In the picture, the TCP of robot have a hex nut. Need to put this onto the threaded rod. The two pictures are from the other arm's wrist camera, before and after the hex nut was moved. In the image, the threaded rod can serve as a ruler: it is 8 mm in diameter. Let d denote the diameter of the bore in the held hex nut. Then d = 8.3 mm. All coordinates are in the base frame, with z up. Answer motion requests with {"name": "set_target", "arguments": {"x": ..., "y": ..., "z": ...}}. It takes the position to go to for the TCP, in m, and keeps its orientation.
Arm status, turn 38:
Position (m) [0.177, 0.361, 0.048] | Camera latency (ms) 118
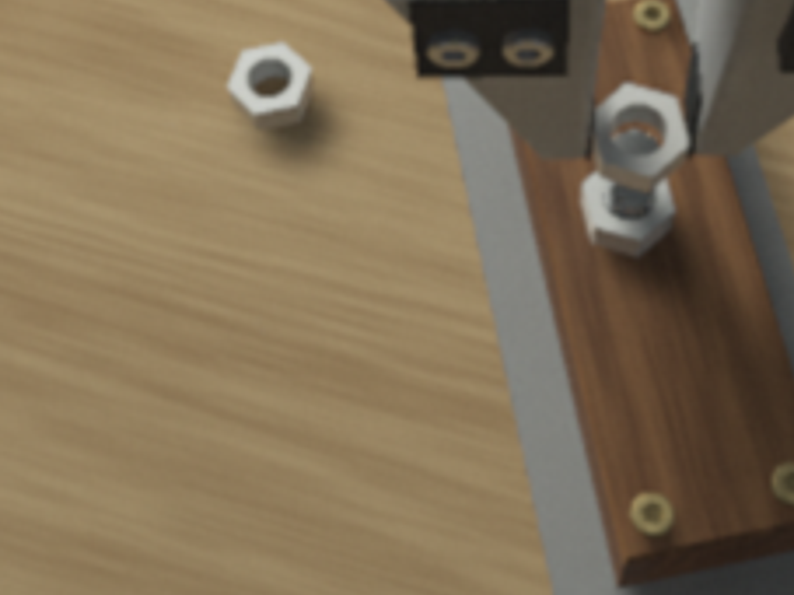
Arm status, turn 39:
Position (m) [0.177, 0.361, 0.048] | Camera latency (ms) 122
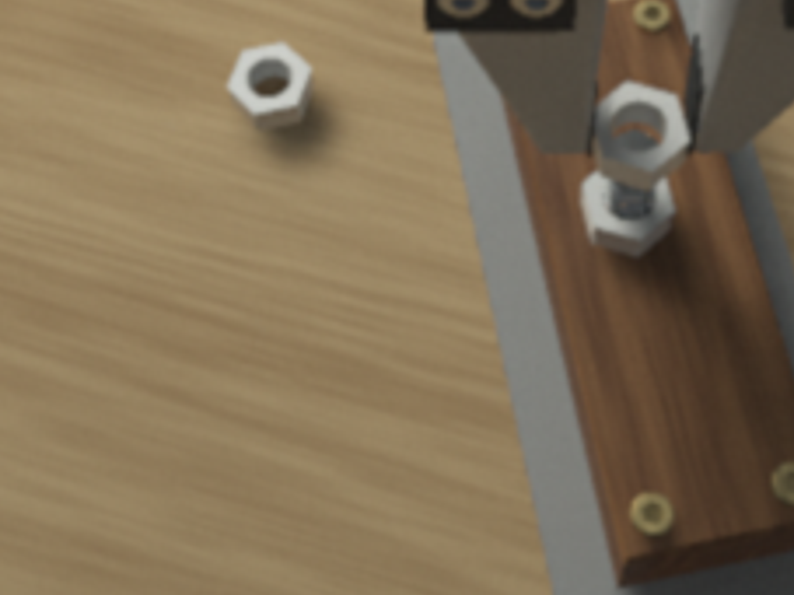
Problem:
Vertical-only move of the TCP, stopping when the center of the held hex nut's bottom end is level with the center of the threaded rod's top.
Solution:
{"name": "set_target", "arguments": {"x": 0.177, "y": 0.361, "z": 0.046}}

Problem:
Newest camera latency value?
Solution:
122 ms
